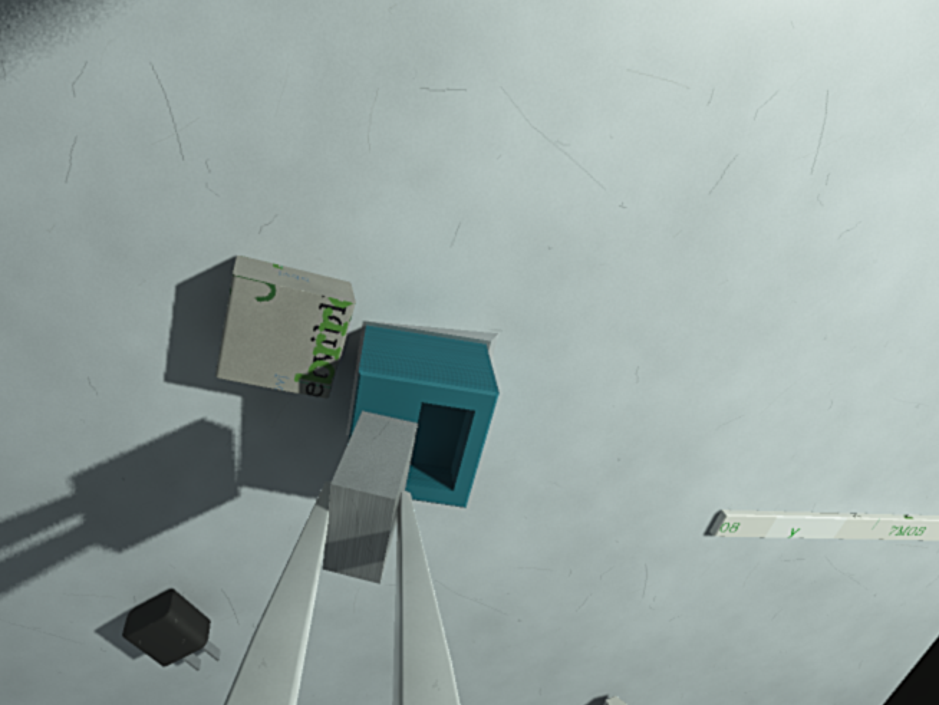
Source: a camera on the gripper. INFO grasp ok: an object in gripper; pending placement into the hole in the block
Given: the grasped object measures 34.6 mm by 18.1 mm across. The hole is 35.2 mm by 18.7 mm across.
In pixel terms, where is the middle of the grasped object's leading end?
(383, 459)

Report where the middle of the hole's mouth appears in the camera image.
(438, 448)

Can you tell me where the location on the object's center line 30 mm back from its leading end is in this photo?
(362, 519)

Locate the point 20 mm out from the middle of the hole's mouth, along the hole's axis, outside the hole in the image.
(440, 481)

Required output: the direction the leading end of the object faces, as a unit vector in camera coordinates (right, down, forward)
[0.22, -0.55, 0.81]

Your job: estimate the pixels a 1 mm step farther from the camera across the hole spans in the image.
2.3

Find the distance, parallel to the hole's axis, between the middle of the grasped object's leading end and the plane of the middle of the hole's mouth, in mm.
14.1 mm

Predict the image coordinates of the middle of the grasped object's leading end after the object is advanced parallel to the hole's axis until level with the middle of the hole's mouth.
(384, 436)

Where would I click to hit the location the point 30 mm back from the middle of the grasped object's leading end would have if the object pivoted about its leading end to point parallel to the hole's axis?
(379, 516)

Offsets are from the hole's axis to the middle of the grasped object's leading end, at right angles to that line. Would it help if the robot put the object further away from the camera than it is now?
Yes

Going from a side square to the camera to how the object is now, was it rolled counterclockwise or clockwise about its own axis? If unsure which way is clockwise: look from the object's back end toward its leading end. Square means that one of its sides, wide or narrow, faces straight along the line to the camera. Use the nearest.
Counterclockwise

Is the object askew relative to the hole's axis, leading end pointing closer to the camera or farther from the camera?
Closer

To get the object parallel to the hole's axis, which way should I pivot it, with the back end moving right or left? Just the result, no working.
Right

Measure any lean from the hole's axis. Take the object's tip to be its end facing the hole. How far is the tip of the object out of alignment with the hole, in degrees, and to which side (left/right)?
10 degrees, right

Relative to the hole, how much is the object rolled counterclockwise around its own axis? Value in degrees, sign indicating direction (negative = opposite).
1
